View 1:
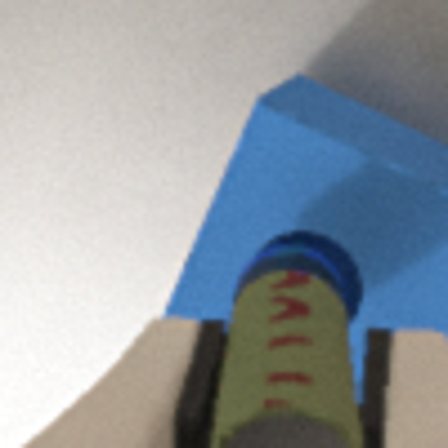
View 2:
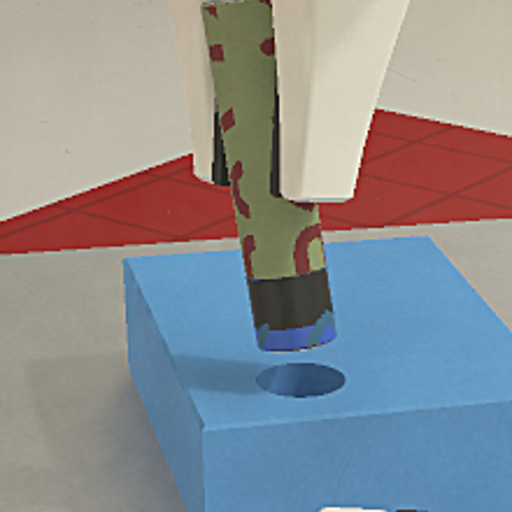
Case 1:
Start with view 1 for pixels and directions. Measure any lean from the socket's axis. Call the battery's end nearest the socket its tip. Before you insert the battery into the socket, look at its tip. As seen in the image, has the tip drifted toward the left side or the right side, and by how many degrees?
The left side, 13 degrees

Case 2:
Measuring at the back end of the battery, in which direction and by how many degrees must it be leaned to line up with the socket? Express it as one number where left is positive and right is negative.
+13°

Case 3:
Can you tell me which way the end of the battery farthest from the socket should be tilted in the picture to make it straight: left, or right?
Left

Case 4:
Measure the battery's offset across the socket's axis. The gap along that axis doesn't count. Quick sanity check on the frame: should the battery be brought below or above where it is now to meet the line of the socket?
Below

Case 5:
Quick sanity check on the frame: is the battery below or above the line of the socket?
Above

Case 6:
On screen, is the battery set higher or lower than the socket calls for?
higher
